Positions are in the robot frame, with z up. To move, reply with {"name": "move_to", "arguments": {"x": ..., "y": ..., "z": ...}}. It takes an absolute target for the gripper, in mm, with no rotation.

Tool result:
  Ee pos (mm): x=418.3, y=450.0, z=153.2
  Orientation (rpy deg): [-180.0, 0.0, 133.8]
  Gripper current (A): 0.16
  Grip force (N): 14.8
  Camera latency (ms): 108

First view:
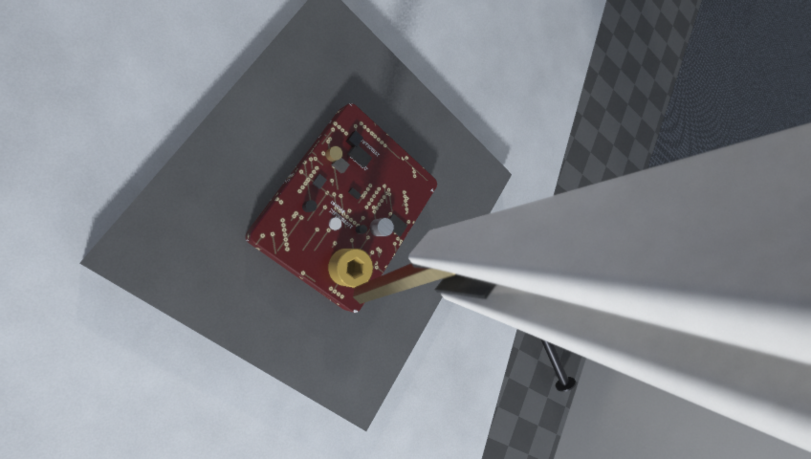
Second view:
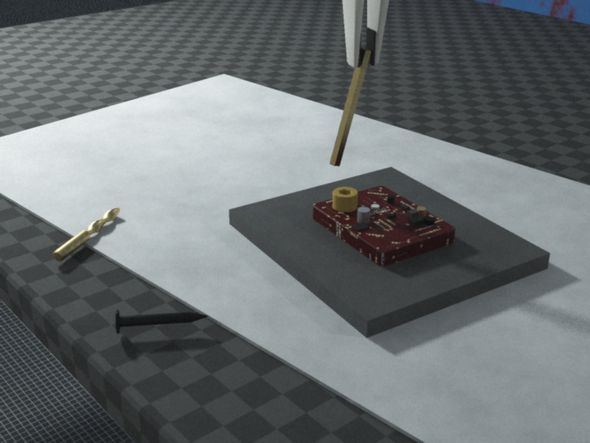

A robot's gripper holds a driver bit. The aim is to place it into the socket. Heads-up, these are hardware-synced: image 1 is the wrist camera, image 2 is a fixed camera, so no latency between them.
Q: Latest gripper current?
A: 0.16 A

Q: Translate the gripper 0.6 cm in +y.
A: {"name": "move_to", "arguments": {"x": 418.3, "y": 456.0, "z": 153.2}}
